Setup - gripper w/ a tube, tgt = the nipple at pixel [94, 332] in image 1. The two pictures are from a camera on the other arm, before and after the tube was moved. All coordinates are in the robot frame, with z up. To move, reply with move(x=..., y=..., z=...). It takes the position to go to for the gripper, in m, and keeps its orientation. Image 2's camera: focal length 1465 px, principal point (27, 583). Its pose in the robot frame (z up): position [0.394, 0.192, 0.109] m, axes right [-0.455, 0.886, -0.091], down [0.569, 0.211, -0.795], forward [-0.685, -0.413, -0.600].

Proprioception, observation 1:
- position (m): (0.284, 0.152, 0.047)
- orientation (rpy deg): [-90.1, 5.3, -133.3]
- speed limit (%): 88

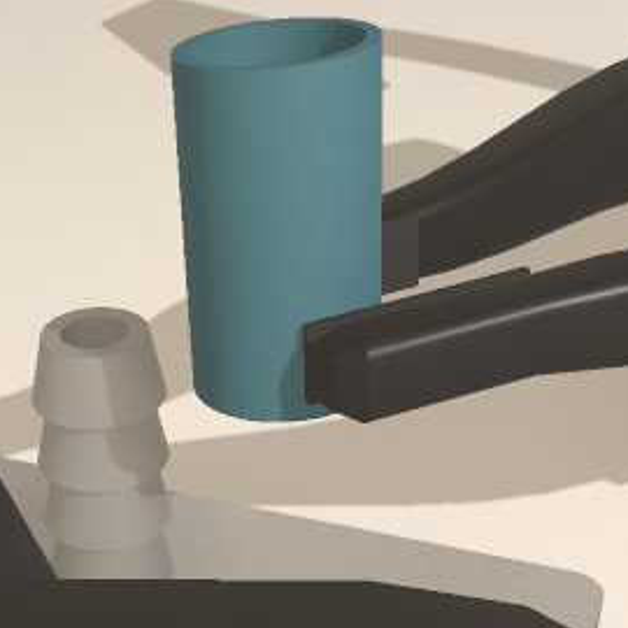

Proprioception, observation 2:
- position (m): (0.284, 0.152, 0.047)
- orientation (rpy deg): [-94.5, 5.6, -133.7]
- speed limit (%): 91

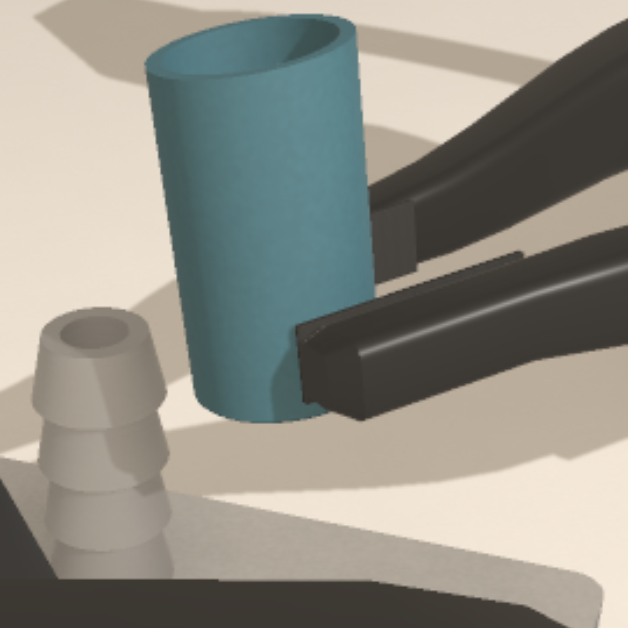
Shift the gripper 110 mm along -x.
move(x=0.174, y=0.152, z=0.047)
